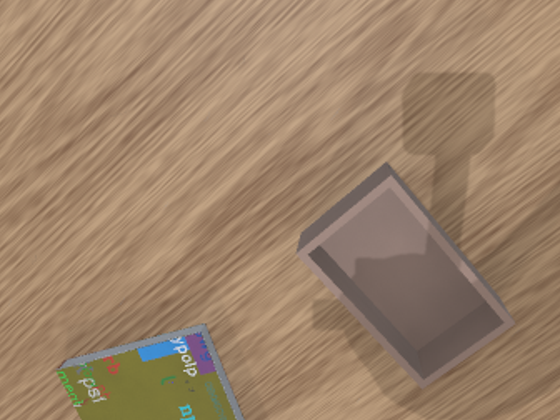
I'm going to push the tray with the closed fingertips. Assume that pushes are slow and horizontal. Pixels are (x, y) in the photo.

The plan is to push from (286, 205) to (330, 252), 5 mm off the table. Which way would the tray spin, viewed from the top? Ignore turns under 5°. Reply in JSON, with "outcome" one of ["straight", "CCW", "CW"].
{"outcome": "CCW"}
